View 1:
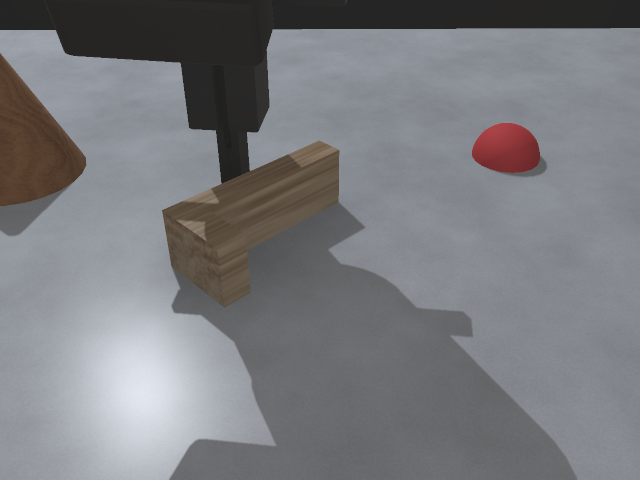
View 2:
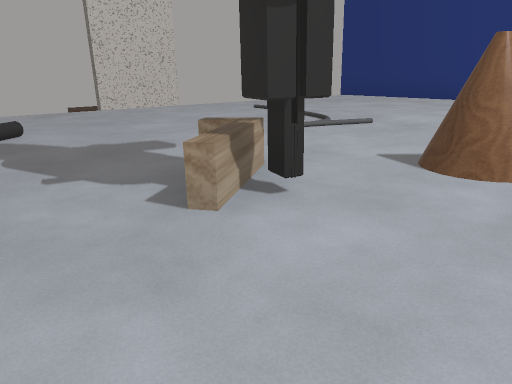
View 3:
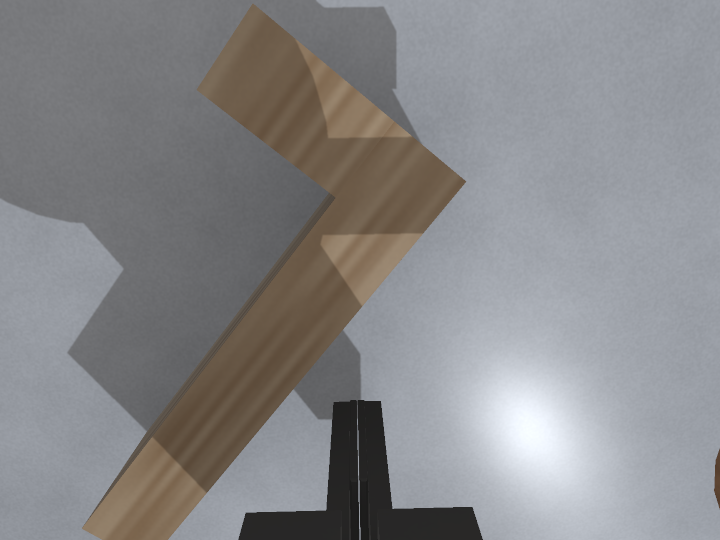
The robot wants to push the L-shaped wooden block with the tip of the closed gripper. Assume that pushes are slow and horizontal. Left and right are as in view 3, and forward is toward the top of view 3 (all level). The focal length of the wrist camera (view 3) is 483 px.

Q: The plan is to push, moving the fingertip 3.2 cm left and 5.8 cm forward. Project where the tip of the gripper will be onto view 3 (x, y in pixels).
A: (191, 173)

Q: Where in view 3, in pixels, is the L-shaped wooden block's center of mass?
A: (275, 293)

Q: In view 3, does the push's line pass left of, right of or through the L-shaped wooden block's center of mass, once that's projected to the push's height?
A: Left of it

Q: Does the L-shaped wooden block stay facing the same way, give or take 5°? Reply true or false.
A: false
